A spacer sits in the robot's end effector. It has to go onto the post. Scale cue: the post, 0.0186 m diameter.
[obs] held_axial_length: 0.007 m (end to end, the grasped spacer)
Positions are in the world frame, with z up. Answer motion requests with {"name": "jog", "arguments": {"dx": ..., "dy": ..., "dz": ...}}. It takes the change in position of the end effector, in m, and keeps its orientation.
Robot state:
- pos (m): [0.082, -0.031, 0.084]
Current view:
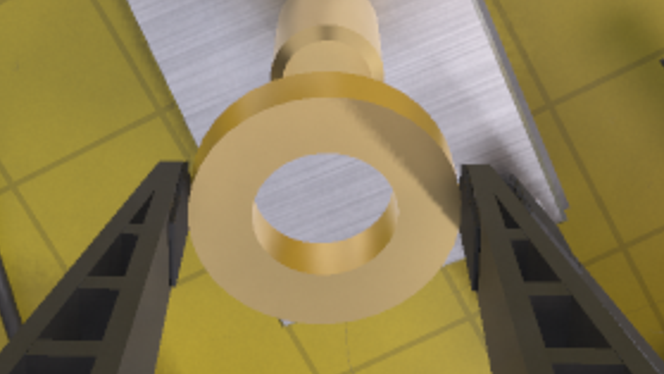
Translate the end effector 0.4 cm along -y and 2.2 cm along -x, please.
{"name": "jog", "arguments": {"dx": -0.022, "dy": -0.004, "dz": 0.000}}
